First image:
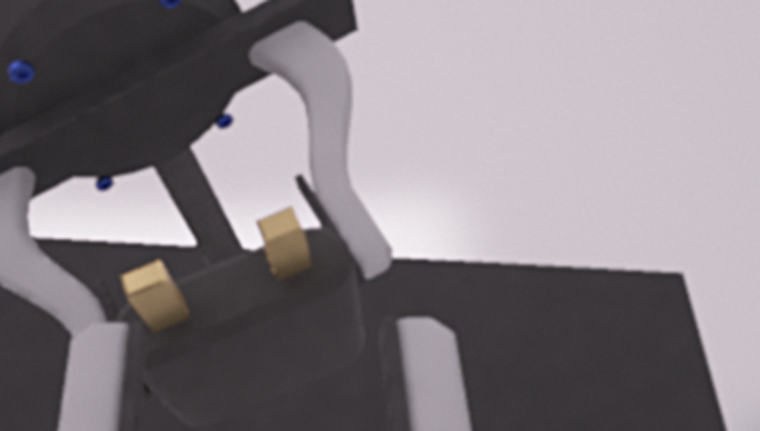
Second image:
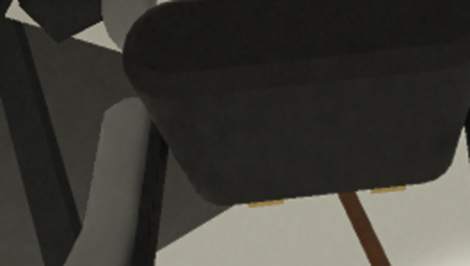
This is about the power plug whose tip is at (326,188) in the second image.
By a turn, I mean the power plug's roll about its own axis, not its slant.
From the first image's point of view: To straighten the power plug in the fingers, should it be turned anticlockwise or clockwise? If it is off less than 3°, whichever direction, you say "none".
anticlockwise
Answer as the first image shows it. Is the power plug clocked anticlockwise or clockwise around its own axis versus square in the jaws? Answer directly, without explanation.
clockwise
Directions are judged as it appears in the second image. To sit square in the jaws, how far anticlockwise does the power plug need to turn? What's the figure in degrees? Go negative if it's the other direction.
-5
